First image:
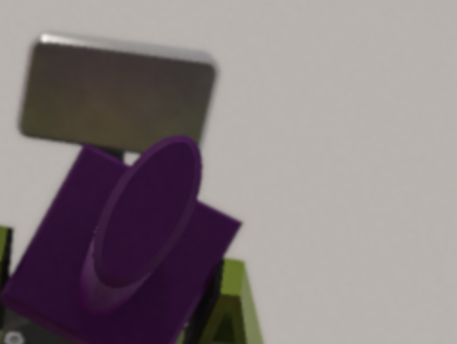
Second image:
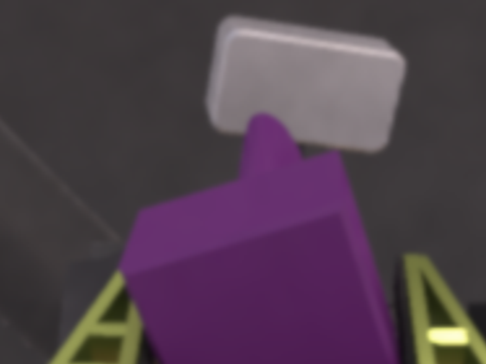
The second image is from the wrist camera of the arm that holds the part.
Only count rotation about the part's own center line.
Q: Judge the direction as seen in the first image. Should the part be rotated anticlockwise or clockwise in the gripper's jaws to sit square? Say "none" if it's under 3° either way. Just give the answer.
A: anticlockwise

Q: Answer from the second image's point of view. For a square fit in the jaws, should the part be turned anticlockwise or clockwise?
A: clockwise

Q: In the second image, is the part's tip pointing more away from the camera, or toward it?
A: away

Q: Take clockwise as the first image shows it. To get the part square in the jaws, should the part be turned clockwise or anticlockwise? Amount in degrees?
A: anticlockwise, 19.2°
